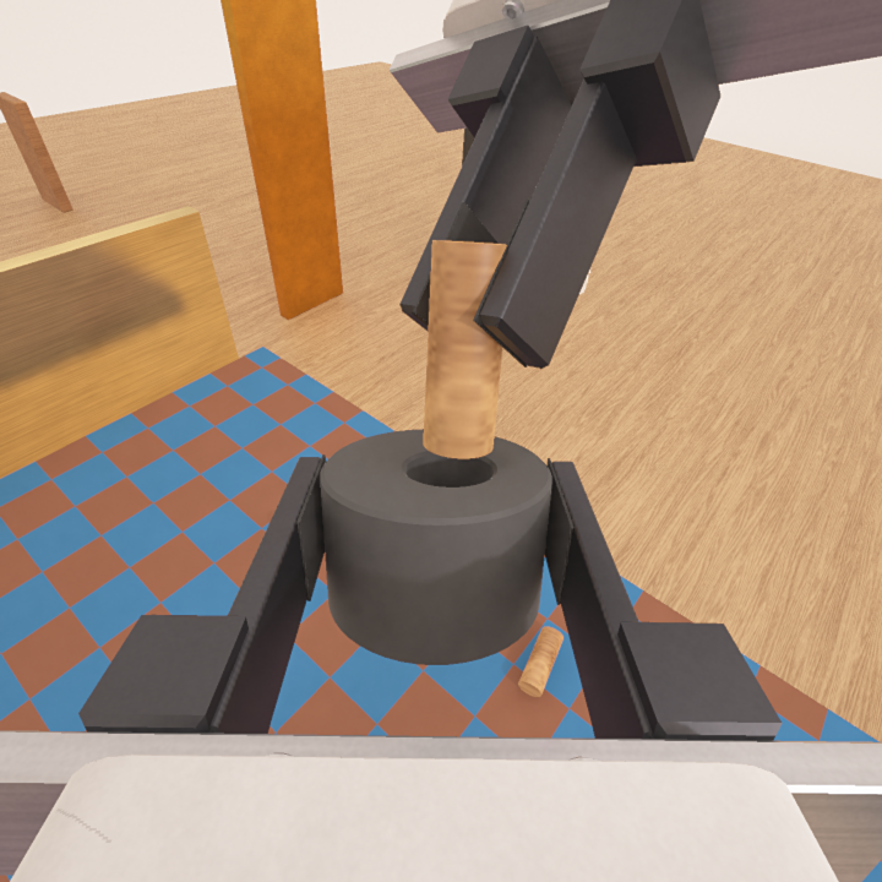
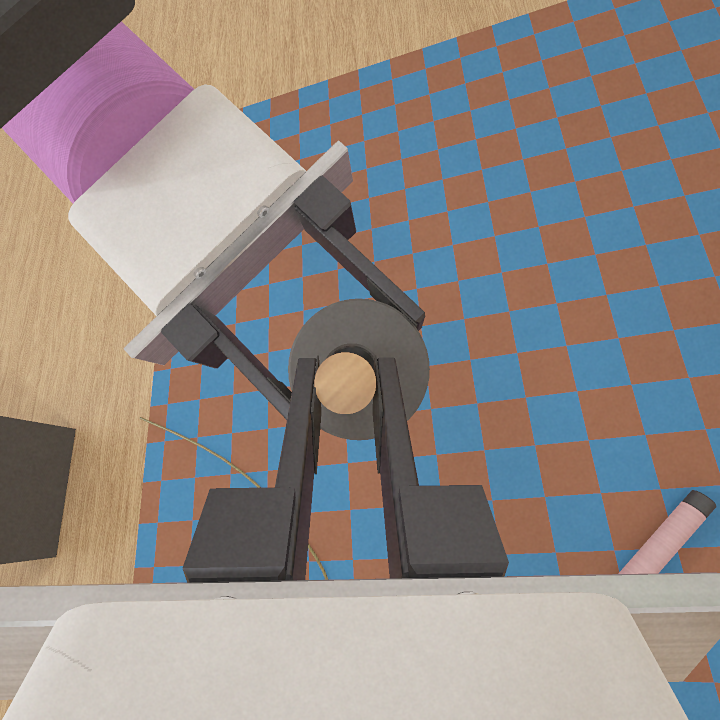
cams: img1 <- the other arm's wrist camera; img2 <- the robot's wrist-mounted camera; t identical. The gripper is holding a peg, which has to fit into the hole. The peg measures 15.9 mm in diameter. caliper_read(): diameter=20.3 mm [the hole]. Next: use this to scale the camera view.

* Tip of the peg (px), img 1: (458, 444)
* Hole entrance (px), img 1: (449, 466)
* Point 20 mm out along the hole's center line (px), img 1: (451, 381)
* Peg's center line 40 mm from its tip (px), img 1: (471, 258)
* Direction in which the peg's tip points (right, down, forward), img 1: [-0.05, 0.93, 0.37]
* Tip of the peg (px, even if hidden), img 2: (350, 378)
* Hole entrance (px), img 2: (351, 372)
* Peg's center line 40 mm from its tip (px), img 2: (345, 382)
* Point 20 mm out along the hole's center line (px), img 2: (352, 373)
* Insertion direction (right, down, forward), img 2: [-0.03, 0.03, 1.00]
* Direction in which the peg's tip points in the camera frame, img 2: [0.01, 0.02, 1.00]
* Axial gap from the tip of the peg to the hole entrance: 5.0 mm
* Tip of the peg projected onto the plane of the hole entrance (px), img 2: (350, 378)
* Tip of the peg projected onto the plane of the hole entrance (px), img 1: (457, 465)
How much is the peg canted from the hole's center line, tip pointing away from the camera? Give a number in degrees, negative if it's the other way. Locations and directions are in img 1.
1
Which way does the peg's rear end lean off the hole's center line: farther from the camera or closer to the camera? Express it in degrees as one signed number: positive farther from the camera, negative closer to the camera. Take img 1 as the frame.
-1
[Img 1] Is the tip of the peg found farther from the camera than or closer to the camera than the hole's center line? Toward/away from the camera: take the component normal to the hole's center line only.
Farther
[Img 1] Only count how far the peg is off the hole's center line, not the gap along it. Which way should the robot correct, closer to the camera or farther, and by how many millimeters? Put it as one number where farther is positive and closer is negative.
-1.2 mm
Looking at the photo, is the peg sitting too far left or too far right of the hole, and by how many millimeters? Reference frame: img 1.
Too far right, 1.8 mm
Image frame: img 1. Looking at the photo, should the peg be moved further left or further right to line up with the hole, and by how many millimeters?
Further left, 1.8 mm
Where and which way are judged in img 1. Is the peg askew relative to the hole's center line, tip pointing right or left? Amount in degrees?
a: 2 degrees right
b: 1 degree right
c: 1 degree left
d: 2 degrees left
d
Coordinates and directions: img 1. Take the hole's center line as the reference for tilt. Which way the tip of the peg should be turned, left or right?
It should be turned to the right.
